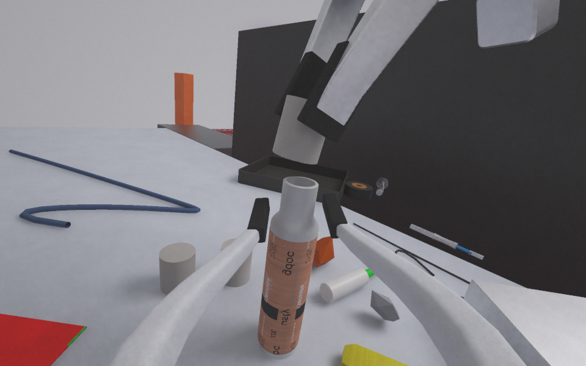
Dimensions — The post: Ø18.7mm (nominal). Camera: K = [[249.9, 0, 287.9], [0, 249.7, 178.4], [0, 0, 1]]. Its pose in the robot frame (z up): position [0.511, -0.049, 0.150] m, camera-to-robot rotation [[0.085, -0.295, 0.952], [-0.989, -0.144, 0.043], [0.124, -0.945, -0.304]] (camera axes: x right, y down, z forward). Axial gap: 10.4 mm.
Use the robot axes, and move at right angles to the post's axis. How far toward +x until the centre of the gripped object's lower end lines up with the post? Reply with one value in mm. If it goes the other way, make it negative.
-10
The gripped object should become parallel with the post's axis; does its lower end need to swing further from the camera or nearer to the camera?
Further
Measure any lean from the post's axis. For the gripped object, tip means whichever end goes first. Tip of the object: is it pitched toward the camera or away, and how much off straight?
Toward, 4°
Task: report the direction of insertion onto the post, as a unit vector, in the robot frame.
[0.00, 0.00, -1.00]
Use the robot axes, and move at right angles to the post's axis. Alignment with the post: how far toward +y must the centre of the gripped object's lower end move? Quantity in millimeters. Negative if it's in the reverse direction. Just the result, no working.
-5
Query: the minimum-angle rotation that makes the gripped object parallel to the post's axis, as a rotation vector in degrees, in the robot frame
[-8, -4, 0]
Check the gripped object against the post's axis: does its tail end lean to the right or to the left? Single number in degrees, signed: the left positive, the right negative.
-8
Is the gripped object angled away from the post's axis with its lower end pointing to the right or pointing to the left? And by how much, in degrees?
8 deg left
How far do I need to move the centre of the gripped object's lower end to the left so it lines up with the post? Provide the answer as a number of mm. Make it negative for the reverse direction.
-5
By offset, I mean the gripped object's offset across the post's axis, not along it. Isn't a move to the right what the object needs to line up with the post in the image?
Yes
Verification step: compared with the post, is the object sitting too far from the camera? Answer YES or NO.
YES
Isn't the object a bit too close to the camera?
No
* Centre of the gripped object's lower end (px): (294, 157)
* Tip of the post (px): (301, 181)
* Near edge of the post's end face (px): (300, 187)
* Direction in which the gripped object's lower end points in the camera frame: [-0.27, 0.93, 0.24]
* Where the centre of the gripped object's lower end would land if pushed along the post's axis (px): (292, 175)
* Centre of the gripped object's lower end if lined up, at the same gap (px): (303, 162)
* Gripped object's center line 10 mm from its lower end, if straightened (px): (297, 138)
